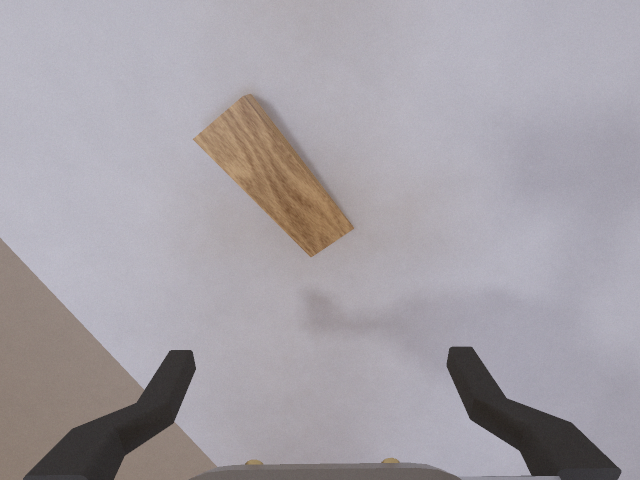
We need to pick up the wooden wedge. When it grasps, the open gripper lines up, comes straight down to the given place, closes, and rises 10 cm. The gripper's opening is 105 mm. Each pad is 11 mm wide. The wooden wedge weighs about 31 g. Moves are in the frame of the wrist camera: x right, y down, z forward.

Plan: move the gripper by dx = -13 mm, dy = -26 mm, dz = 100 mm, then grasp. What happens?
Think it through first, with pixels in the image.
Open fingertips: (226, 274) and (378, 272)
Their height above the table: 4 mm
Way in: clear.
Between the pads: nothing. They close 11 mm to the side of it.
Answer: The fingers miss it, and close on air.
